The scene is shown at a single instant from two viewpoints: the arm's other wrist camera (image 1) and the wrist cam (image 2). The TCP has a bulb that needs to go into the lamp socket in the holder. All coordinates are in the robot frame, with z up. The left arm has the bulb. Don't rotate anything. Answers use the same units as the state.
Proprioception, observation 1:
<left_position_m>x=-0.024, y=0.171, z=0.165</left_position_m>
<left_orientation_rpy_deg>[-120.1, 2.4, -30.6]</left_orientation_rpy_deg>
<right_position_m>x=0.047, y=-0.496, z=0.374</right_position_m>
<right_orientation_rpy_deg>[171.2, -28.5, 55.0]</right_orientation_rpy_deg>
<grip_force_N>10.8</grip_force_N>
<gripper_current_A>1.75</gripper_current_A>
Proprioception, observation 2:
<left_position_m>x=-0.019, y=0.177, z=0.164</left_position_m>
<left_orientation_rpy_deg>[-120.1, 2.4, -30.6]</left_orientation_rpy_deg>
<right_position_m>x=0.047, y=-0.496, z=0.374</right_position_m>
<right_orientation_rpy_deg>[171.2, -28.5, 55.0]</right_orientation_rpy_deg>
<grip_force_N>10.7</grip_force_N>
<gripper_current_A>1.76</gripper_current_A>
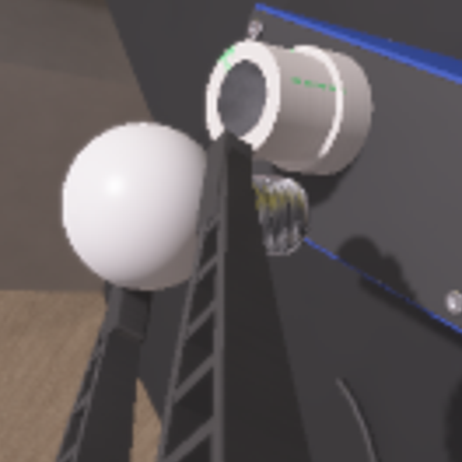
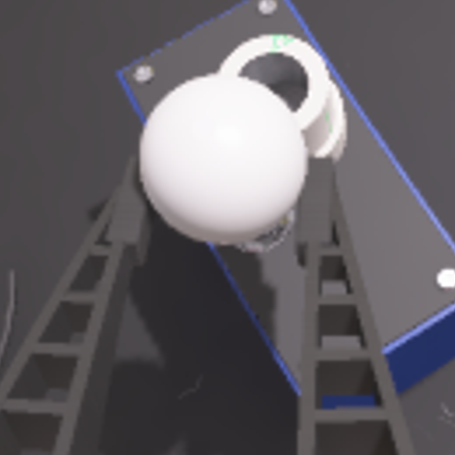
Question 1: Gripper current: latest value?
1.76 A
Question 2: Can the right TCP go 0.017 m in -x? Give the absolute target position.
x=0.030, y=-0.496, z=0.374
